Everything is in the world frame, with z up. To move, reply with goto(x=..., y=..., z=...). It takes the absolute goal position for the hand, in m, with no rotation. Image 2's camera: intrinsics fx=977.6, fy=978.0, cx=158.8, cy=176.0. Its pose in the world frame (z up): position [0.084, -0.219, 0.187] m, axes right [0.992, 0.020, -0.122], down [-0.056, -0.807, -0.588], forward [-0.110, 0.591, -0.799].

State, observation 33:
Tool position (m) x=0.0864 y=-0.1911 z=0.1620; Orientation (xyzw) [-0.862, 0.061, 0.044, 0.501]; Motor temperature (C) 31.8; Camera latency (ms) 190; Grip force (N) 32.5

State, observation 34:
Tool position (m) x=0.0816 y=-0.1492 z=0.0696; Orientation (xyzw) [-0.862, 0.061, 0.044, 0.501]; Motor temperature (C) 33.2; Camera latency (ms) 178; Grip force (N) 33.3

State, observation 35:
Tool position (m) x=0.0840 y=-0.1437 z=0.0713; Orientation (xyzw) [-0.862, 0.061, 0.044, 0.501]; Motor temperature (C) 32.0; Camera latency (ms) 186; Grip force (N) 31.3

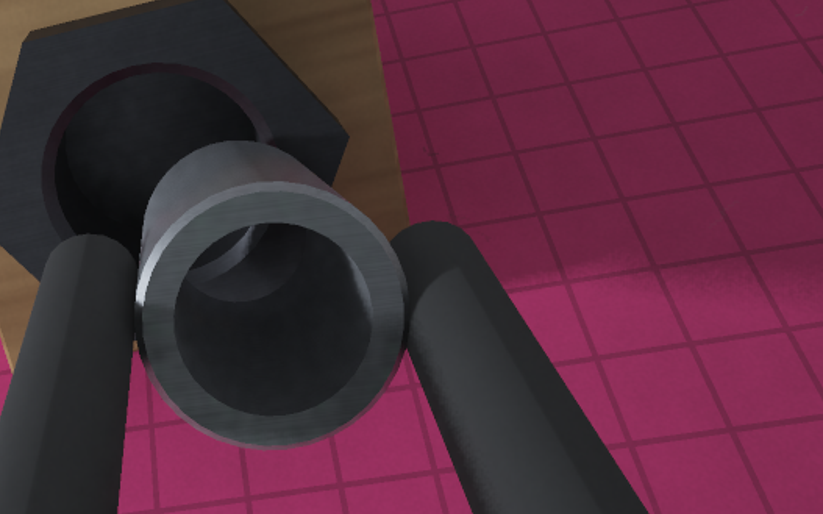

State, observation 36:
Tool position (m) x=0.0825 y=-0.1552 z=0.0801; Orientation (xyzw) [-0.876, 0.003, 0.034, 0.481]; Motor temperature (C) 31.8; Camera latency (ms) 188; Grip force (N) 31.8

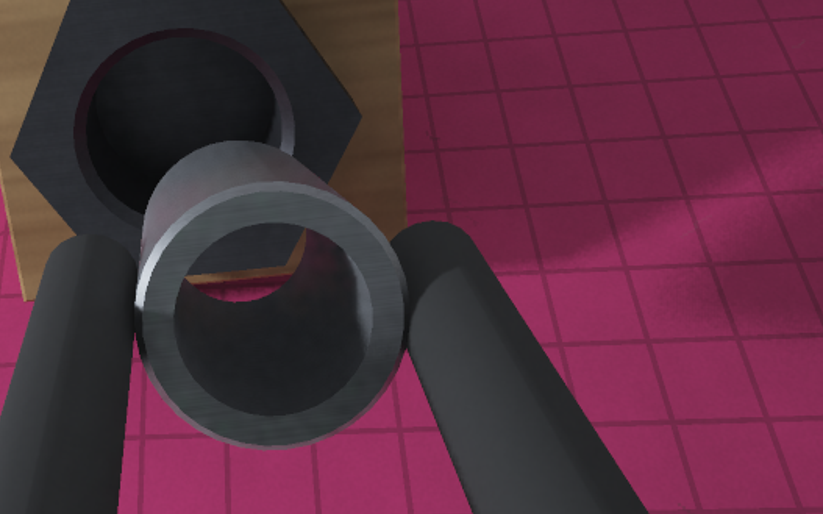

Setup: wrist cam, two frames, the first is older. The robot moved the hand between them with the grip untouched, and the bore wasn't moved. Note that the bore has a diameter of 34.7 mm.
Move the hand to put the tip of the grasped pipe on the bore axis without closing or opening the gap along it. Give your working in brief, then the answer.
Now at x=0.0825 y=-0.1552 z=0.0801
Move by x=-0.0078 y=0.0050 z=0.0087
x: 0.0825 - 0.0078 = 0.0747
y: -0.1552 + 0.0050 = -0.1502
z: 0.0801 + 0.0087 = 0.0888
Answer: goto(x=0.0747, y=-0.1502, z=0.0888)
